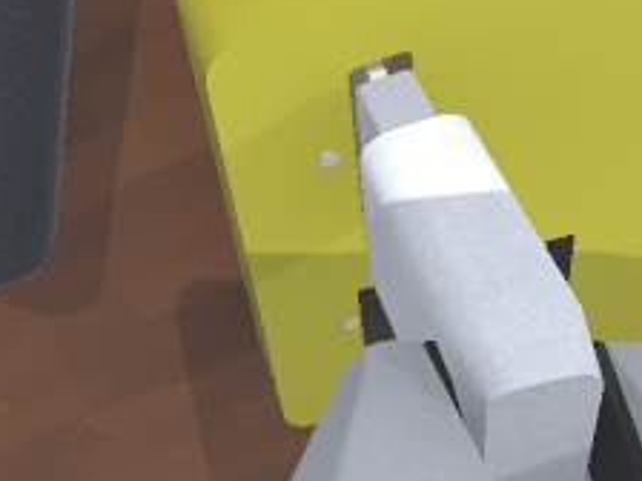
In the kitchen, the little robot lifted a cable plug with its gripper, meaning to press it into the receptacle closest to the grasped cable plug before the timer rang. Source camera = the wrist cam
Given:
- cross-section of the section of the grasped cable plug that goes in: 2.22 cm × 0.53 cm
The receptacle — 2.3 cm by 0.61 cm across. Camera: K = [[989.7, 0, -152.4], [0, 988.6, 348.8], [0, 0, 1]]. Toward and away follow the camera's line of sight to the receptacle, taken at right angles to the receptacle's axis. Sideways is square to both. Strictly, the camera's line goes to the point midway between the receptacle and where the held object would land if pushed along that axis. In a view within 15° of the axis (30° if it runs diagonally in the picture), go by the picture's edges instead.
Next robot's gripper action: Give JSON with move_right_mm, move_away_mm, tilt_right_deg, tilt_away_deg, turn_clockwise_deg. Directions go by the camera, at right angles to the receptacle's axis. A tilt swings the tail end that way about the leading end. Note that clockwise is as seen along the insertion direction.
{"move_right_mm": 0.3, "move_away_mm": 0.1, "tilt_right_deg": 0, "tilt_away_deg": 0, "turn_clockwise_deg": 0}
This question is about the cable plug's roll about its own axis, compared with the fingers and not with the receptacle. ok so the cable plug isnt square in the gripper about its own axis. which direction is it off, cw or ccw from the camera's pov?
ccw
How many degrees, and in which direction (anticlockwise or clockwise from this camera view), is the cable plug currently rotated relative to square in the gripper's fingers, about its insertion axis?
26°, anticlockwise
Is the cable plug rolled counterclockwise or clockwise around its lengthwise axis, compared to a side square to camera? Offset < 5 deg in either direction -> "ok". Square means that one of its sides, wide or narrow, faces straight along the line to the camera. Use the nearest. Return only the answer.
clockwise
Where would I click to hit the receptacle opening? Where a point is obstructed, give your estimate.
(385, 140)
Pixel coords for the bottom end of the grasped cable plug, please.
(387, 152)
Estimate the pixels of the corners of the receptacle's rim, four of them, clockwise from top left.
(347, 70), (412, 49), (418, 201), (362, 217)
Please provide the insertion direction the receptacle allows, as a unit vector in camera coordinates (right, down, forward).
[0.00, -0.78, 0.62]
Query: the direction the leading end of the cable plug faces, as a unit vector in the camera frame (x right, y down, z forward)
[0.00, -0.78, 0.62]
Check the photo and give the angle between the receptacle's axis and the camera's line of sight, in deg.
47 deg
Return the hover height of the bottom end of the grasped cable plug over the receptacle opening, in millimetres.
1.9 mm
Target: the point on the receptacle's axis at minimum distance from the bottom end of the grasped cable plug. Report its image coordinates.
(391, 151)
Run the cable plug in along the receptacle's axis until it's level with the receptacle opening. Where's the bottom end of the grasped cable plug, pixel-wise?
(382, 141)
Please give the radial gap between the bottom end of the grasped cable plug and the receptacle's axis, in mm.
0.3 mm
